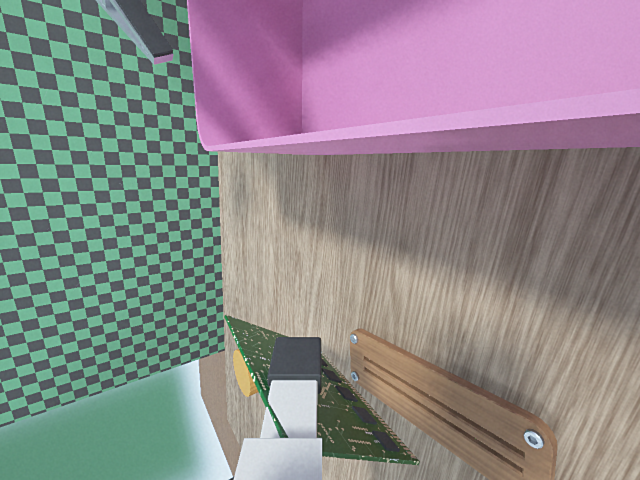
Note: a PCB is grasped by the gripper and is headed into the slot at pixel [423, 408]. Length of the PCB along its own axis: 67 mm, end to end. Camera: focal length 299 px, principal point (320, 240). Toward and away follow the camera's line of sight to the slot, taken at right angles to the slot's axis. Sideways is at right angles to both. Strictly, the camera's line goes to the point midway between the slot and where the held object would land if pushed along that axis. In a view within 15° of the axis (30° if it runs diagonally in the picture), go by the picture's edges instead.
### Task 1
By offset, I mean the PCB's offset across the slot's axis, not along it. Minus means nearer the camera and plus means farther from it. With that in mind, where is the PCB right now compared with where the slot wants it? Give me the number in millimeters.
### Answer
+13.2 mm
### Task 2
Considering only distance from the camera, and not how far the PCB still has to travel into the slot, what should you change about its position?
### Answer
Move it closer to the camera
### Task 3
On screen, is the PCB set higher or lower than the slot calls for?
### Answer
higher
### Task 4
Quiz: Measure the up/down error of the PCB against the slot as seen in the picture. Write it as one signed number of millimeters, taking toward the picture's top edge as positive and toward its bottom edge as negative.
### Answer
+21.3 mm
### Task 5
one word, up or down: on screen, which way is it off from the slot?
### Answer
up
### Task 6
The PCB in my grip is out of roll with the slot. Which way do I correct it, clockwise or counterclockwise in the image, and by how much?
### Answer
Counterclockwise, by 8°.
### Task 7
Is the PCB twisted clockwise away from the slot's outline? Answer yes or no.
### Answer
Yes
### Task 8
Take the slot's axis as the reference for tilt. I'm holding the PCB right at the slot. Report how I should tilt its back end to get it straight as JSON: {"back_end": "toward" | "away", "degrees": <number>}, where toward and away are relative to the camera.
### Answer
{"back_end": "away", "degrees": 25}
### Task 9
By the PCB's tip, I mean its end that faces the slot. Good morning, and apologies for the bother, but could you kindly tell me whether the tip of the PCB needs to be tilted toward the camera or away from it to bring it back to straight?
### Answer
Toward
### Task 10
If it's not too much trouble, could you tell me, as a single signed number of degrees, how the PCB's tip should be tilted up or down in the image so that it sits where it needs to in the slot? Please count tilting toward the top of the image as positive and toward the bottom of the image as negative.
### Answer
+24°
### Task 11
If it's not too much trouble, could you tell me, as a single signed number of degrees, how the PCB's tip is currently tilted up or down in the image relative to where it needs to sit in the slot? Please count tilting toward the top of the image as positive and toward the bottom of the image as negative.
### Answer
-24°
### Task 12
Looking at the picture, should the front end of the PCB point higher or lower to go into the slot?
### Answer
higher
